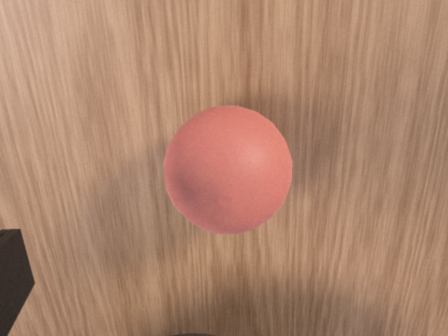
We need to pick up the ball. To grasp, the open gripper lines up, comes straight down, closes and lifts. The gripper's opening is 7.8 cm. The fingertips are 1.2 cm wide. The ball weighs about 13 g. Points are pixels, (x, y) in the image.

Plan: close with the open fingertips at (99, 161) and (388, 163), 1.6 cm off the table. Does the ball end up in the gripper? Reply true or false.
true
